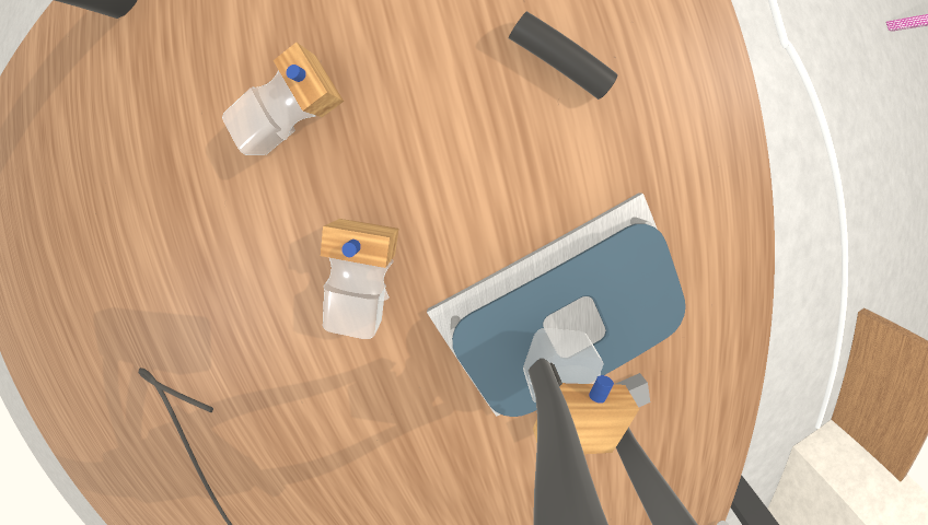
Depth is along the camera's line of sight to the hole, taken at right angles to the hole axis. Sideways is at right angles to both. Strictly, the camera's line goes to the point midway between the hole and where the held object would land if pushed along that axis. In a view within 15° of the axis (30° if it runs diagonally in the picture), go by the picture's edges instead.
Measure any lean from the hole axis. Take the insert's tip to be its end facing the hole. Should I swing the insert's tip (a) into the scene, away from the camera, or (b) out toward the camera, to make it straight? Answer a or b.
a
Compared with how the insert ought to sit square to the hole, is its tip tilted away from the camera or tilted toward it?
Toward it
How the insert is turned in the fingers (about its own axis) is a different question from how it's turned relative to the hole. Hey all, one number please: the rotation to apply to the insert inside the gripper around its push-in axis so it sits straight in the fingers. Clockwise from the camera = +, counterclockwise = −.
29°
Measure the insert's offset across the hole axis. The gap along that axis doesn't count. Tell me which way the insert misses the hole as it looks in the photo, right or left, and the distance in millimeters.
Left, 14.5 millimeters
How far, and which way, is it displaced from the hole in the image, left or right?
14.5 mm left
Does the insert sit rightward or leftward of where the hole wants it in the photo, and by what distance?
Leftward, 14.5 mm
